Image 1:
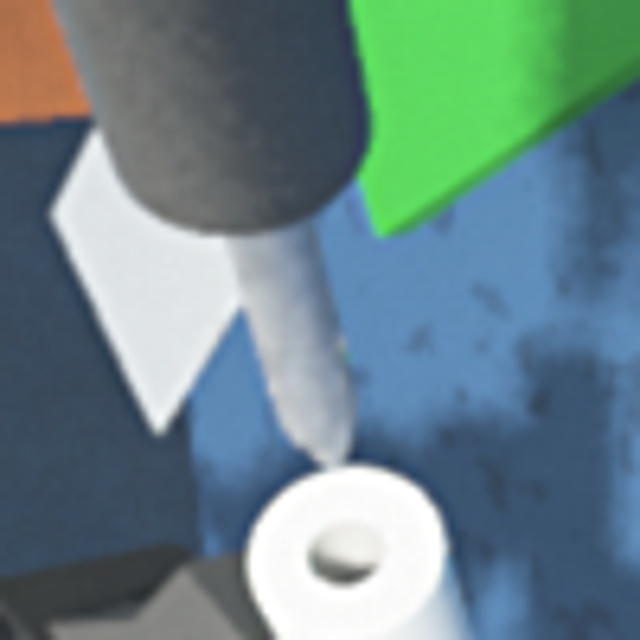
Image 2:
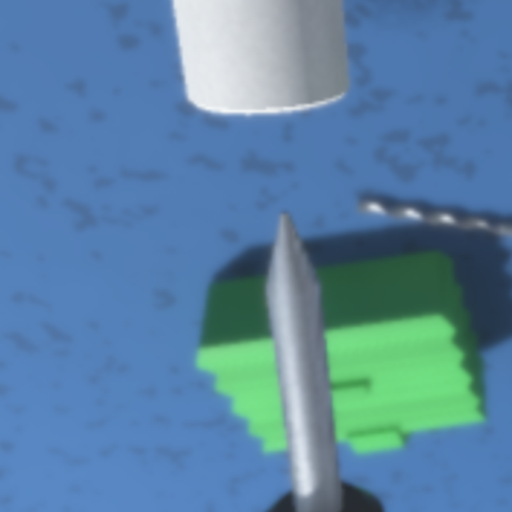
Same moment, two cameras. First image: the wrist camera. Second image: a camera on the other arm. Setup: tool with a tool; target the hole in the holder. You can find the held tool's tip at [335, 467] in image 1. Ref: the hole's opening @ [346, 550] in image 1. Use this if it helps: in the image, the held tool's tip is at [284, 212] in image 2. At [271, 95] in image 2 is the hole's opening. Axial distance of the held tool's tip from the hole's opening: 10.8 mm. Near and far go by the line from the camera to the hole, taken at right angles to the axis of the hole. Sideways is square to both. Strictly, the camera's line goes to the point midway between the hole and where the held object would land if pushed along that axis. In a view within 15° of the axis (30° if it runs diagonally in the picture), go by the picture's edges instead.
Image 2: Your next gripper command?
Swing the tool's back end 2.2° nearer to the camera, pivoting on its tip. Move the tool 1.2 mm nearer to the camera. Then slide it straight in.
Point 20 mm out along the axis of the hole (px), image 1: [288, 399]
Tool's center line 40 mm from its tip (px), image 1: [220, 52]
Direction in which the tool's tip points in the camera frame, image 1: [-0.06, 0.50, 0.87]
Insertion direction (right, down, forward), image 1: [-0.03, 0.48, 0.87]
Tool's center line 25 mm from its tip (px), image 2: [312, 448]
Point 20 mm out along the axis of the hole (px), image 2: [297, 312]
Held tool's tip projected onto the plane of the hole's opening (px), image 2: [270, 91]
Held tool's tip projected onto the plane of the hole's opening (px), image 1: [363, 544]
